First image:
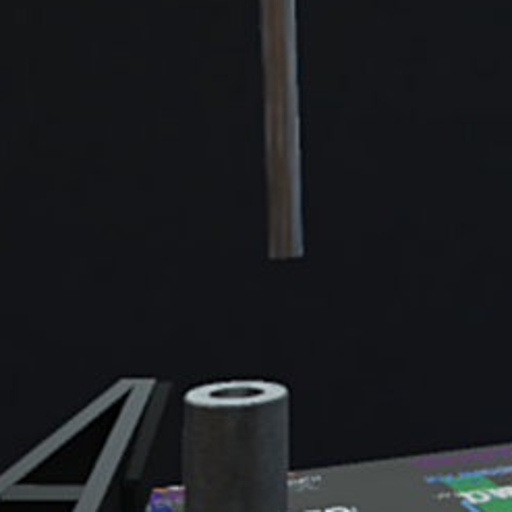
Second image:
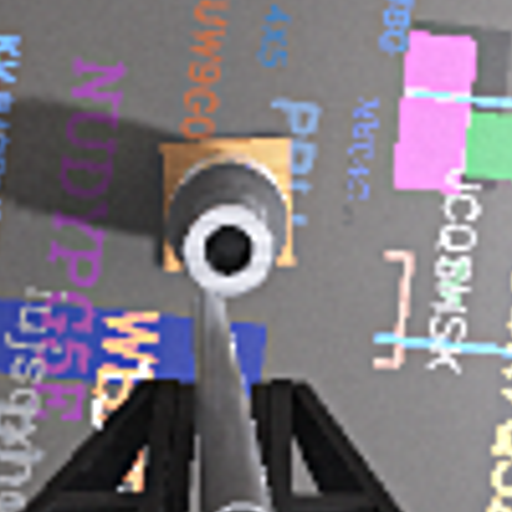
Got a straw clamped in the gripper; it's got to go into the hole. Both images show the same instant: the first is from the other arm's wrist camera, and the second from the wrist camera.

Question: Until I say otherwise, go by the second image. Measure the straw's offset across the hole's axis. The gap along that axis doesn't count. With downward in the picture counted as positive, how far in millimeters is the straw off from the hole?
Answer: +6 mm

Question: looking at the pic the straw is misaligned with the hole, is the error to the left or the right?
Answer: to the left

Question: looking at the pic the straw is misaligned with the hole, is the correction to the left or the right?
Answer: to the right

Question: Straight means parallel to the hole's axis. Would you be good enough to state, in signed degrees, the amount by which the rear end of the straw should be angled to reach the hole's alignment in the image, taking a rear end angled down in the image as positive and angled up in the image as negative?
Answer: +1.5°

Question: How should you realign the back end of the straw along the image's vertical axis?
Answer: Tilt it down

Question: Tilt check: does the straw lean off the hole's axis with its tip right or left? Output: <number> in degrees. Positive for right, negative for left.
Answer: -1.6

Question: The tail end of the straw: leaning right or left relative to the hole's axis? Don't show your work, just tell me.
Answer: Right
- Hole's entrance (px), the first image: (236, 392)
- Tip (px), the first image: (285, 255)
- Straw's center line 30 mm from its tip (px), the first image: (278, 60)
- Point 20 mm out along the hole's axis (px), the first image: (237, 261)
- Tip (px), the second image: (208, 307)
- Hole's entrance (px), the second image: (228, 250)
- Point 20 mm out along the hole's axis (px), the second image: (229, 264)
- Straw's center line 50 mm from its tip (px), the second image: (214, 356)
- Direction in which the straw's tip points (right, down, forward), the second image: [-0.13, 0.08, 0.99]
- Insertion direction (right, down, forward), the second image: [-0.11, 0.05, 0.99]
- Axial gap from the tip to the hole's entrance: 21 mm
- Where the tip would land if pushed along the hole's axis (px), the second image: (209, 289)
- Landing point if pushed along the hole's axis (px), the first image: (284, 391)

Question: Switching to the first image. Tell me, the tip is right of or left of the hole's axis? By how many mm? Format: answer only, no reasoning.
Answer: Right, 7 mm

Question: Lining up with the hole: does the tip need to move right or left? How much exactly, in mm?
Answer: Left, 7 mm
